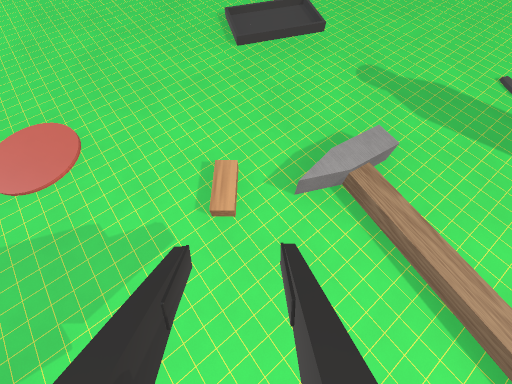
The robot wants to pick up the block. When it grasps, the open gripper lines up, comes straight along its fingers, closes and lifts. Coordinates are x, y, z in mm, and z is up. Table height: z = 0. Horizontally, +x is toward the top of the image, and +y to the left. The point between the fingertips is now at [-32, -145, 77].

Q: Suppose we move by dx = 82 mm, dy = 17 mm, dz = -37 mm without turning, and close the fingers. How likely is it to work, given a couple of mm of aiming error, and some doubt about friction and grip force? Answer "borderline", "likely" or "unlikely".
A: unlikely

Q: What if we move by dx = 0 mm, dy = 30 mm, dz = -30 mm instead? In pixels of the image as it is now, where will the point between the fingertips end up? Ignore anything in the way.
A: [190, 265]
